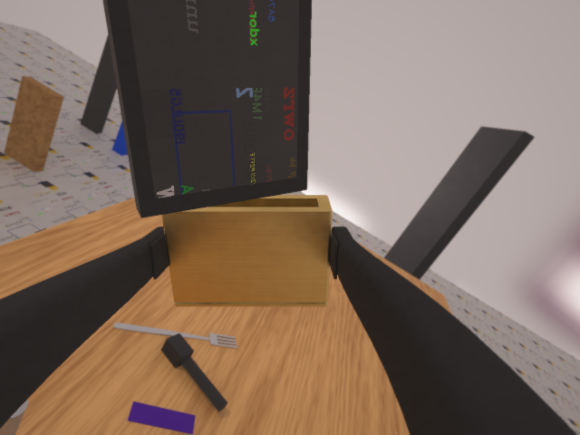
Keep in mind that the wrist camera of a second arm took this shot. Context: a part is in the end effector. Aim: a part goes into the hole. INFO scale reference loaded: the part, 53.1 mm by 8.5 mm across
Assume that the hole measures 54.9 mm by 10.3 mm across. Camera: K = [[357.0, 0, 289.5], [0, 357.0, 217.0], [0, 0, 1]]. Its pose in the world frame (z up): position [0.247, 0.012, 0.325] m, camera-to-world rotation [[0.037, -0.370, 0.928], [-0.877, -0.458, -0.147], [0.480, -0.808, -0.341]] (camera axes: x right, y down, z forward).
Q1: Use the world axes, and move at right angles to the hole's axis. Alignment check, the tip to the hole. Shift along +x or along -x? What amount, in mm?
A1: +x, 28.3 mm
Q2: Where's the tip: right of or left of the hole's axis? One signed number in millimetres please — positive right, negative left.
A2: -7.0
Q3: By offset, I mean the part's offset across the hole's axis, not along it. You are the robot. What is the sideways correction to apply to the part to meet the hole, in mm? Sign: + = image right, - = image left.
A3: +7.0 mm
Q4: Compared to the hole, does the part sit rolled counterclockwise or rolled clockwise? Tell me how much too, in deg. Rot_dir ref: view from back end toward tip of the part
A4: Counterclockwise, 29.9°
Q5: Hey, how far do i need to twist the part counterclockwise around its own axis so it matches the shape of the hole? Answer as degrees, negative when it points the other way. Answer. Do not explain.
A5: -29.9
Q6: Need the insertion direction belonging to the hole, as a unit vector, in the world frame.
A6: [0.00, -0.48, -0.88]
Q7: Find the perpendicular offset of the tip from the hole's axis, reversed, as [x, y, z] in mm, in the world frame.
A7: [28.3, -1.7, 0.9]
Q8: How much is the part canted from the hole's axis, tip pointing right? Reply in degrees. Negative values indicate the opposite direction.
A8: -0.3
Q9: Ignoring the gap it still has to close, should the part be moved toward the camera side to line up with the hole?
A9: No
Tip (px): (228, 198)
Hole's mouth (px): (249, 202)
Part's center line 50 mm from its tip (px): (217, 18)
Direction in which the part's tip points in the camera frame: [-0.01, 0.93, 0.37]
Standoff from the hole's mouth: 11.1 mm
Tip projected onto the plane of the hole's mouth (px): (230, 231)
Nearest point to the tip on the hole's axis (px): (247, 175)
